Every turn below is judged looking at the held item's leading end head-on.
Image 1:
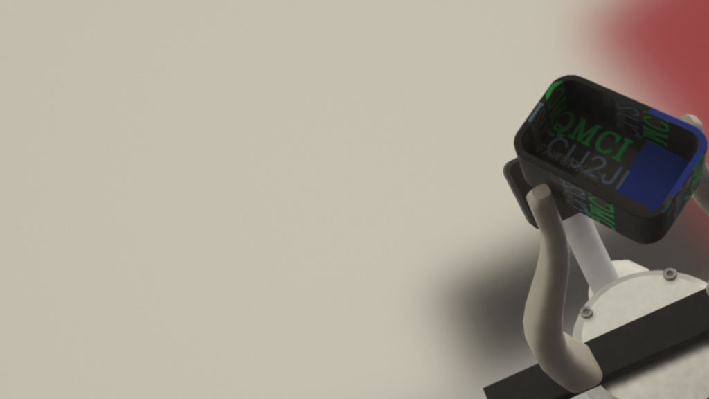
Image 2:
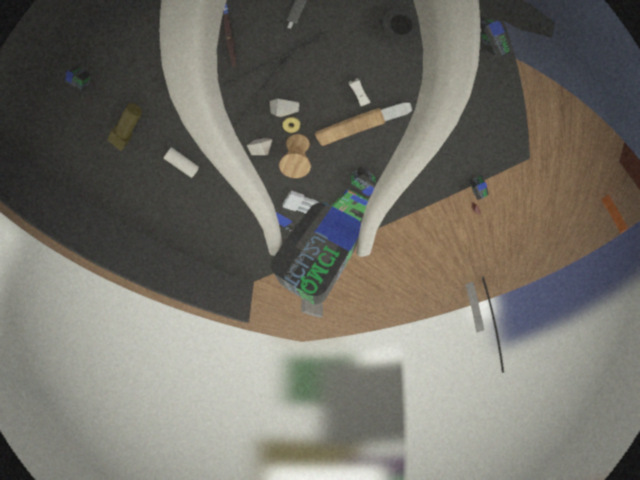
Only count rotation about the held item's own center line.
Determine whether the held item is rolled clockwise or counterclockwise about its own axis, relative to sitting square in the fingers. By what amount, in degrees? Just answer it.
31° counterclockwise
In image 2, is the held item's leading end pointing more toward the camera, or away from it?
away
